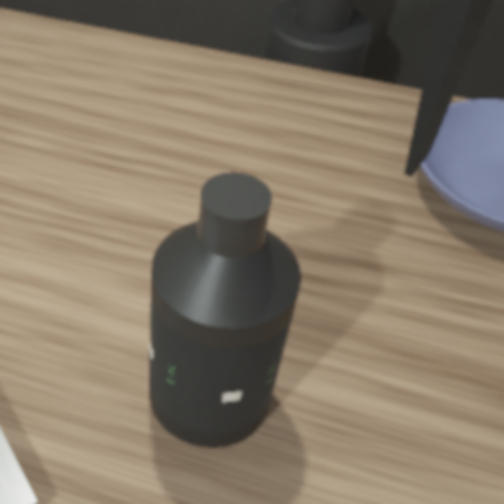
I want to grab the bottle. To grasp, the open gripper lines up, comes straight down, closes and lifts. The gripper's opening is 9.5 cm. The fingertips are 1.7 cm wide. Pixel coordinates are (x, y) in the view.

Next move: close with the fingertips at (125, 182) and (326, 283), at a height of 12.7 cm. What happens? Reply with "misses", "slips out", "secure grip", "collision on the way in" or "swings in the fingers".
secure grip
